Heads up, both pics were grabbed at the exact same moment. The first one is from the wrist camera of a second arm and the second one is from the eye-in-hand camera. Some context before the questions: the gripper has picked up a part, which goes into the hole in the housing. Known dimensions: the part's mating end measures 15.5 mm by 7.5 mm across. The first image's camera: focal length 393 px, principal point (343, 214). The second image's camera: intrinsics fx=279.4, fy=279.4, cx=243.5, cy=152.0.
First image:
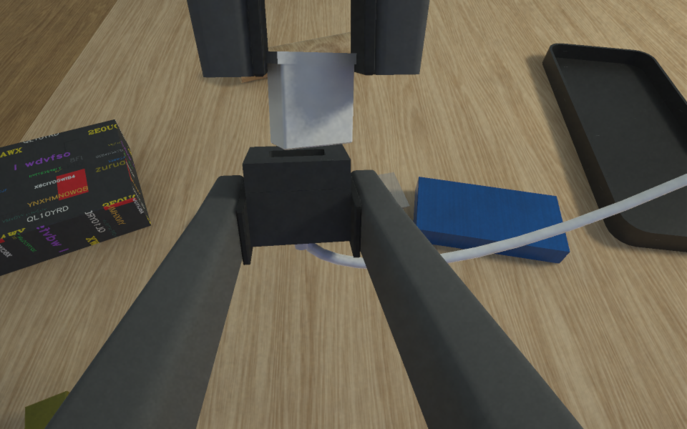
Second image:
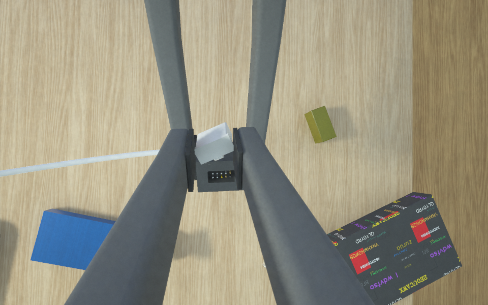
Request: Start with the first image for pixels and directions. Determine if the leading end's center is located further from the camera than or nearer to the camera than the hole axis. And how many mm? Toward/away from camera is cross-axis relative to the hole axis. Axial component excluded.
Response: Nearer, 30.4 mm

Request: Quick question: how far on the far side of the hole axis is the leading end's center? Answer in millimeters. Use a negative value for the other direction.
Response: -30.4

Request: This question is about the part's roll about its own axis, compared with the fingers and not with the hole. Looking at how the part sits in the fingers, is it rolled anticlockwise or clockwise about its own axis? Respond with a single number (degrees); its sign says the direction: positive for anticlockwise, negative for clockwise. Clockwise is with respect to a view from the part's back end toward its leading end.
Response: 24

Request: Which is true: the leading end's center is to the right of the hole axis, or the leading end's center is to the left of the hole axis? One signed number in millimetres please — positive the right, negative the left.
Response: 3.7

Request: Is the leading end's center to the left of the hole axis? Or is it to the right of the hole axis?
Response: Right

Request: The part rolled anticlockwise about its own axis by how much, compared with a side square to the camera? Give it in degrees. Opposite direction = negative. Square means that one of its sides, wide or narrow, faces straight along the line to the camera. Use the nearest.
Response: 27

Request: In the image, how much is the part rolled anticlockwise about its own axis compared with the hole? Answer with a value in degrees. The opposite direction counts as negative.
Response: 24

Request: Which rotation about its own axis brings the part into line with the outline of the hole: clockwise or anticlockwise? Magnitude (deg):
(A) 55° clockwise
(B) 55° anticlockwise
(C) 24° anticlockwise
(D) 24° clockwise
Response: D
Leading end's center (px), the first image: (312, 143)
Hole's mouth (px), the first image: (296, 152)
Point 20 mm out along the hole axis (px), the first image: (293, 78)
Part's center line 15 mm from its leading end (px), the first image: (311, 65)
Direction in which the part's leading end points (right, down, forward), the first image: [-0.02, 0.93, 0.38]
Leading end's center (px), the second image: (214, 134)
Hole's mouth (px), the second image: (221, 176)
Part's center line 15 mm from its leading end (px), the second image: (214, 147)
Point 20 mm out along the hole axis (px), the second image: (223, 197)
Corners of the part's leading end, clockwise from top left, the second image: (197, 134), (225, 121), (232, 134), (204, 146)
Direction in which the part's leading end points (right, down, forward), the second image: [-0.08, -0.46, 0.89]
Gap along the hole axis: 9.1 mm
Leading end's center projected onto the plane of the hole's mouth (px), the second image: (214, 127)
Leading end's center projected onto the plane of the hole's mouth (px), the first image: (313, 185)

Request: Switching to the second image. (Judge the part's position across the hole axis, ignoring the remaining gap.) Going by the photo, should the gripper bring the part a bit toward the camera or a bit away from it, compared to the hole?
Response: A bit away from the camera, 30.6 mm.

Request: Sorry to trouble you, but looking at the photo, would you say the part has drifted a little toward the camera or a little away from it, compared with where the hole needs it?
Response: toward
